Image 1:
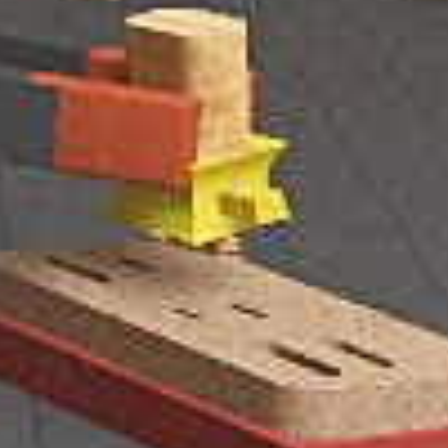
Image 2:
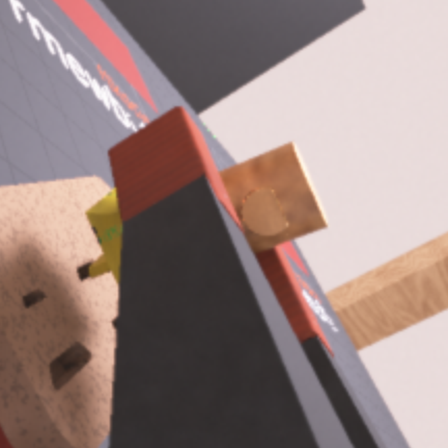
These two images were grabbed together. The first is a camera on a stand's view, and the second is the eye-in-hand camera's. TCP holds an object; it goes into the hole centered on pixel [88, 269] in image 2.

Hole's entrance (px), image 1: x=242, y=307
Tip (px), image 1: x=195, y=249
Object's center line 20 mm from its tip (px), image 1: x=191, y=135
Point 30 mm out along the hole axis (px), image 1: x=259, y=130
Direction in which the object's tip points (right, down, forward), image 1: [-0.01, 0.96, 0.27]
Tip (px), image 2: x=97, y=265
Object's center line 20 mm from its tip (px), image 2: x=199, y=225
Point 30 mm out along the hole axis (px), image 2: x=217, y=194
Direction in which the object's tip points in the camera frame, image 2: [-0.86, 0.37, 0.35]
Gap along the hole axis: 6.6 mm
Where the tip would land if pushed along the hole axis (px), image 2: x=67, y=282
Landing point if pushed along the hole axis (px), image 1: x=192, y=288
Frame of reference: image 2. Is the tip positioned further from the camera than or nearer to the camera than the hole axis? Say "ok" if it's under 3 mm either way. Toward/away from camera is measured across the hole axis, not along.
Nearer
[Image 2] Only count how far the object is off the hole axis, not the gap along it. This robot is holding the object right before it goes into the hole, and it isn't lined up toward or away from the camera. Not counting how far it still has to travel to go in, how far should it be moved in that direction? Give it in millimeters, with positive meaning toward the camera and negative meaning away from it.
-14.0 mm
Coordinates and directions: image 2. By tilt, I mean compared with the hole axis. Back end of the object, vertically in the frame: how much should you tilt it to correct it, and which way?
8°, up
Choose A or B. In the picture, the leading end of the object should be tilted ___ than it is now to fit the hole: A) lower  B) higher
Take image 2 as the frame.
A
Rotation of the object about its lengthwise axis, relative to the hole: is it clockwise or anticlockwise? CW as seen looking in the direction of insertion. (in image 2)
Anticlockwise
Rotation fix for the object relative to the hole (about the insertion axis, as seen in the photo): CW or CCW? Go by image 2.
CW
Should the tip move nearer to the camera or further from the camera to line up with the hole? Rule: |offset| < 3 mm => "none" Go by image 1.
Nearer
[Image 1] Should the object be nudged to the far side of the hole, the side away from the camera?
No
